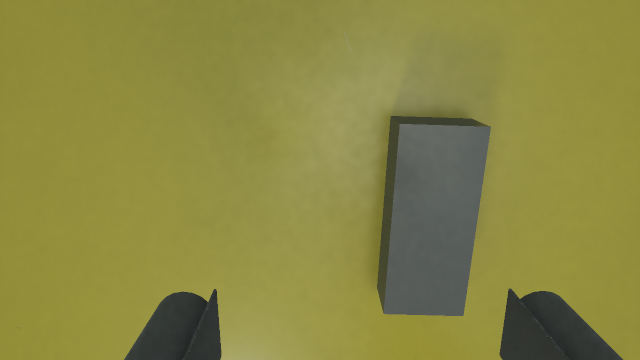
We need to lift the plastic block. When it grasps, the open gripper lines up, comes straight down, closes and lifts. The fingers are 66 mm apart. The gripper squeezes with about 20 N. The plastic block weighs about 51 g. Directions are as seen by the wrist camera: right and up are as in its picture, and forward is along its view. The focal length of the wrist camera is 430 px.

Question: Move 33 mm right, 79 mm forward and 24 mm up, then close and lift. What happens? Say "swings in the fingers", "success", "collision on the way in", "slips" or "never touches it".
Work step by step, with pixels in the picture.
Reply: Open fingertips: (342, 203) and (500, 202)
Their height above the table: 10 mm
Way in: clear.
The fingers overlap it by 11 mm from their tips.
Width at the pads: 33 mm
Once gripped, the pads press on it head-on.
Weight: about 51 g
Center of mass: (427, 216), 6 mm horizontally from the middle of where it's gripped
The pads can hold that.
Answer: success

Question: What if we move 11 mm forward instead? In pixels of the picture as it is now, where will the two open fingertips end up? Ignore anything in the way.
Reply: (229, 308) and (485, 308)

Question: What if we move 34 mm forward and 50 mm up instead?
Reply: (244, 127) and (457, 127)

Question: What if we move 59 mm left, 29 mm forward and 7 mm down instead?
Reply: (43, 312) and (264, 312)

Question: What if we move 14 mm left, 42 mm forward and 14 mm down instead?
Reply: (206, 323) and (406, 323)

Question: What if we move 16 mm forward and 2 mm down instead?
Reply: (233, 310) and (478, 309)

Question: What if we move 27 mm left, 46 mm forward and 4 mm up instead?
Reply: (170, 265) and (366, 265)
